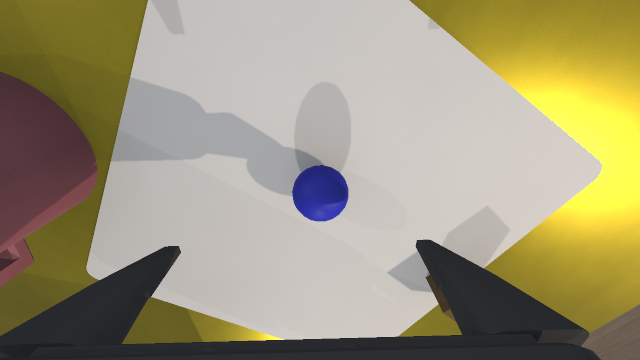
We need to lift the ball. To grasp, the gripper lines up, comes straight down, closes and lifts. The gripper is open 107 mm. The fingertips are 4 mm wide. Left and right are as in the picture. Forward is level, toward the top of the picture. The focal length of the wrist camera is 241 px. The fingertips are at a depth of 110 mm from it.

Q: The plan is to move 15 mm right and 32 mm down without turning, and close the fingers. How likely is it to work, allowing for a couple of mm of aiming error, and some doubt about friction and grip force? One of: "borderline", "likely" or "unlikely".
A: borderline
